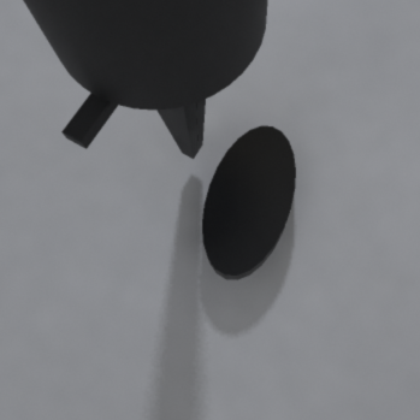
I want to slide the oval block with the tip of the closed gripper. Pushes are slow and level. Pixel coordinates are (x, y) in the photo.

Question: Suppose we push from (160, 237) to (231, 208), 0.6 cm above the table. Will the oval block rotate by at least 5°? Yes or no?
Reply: No
